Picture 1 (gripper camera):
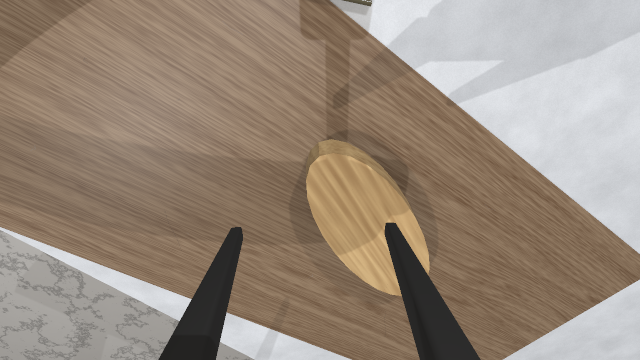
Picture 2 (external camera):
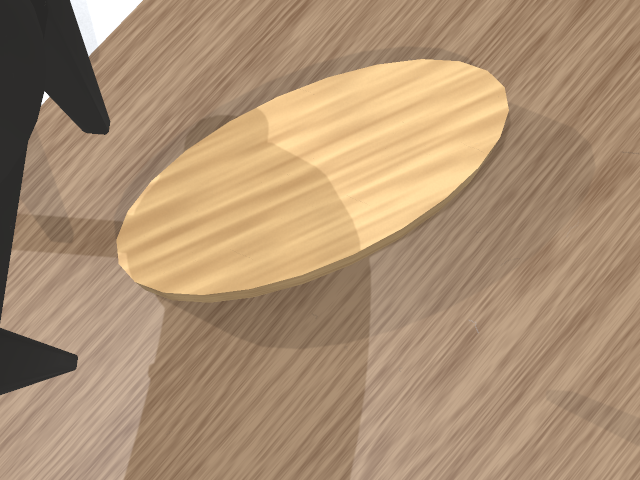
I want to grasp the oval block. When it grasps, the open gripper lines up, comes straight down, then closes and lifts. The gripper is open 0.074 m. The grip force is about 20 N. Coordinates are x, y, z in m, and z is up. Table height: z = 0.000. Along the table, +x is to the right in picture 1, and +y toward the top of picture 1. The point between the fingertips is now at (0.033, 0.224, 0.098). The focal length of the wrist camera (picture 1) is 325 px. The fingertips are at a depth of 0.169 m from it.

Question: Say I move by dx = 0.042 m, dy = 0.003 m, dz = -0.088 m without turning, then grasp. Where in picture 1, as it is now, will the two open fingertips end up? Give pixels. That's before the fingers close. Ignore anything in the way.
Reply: (318, 150) and (417, 147)

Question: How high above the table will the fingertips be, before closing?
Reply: 0.010 m

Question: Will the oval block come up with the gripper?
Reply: No
